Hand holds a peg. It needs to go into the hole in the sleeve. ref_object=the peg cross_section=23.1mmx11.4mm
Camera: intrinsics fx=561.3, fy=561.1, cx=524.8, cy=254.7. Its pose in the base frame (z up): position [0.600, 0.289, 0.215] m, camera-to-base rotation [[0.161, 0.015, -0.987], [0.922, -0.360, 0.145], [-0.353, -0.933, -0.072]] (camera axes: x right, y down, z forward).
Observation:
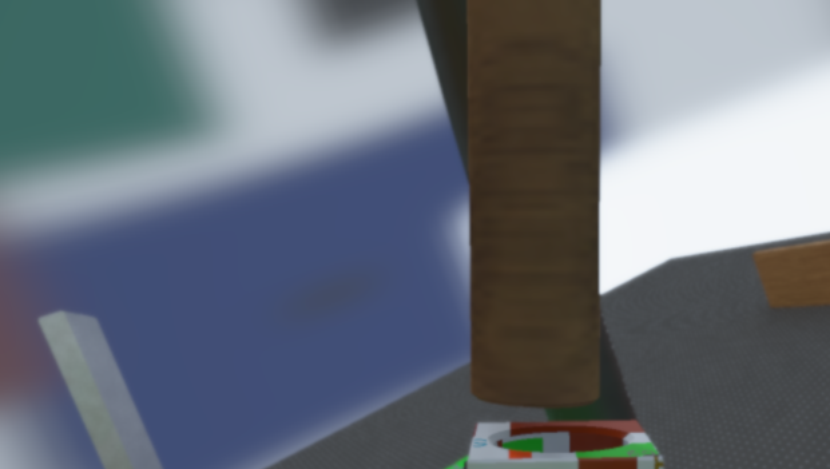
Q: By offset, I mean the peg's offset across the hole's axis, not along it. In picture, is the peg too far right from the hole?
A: No

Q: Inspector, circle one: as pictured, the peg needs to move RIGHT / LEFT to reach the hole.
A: Right

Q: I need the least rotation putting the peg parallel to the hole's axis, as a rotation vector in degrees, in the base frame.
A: [0, -2, 1]

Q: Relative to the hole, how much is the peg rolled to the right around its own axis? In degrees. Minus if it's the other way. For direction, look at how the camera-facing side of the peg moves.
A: -9

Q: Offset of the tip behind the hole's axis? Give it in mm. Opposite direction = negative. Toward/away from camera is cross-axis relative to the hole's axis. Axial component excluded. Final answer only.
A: +4.0

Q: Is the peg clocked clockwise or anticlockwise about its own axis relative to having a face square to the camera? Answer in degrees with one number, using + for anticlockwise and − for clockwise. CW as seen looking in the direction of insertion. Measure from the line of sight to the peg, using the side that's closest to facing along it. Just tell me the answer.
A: -8

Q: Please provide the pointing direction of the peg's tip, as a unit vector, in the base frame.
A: [-0.04, -0.35, -0.94]

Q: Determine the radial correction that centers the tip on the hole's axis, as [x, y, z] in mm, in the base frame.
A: [4.8, 3.5, -1.3]

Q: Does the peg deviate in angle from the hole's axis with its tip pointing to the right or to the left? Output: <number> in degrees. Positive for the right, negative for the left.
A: -1

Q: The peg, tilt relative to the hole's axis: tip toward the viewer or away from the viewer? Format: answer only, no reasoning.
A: Away

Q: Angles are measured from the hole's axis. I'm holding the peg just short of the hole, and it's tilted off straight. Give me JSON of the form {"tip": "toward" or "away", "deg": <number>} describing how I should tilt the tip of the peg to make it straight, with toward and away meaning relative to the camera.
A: {"tip": "toward", "deg": 2}

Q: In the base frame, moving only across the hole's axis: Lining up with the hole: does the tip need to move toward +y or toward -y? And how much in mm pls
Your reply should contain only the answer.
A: +y, 3.5 mm
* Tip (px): (534, 399)
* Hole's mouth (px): (560, 438)
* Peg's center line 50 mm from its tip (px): (533, 115)
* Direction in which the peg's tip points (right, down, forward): [0.00, 1.00, 0.06]
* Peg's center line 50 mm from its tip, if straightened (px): (530, 117)
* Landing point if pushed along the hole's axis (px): (534, 430)
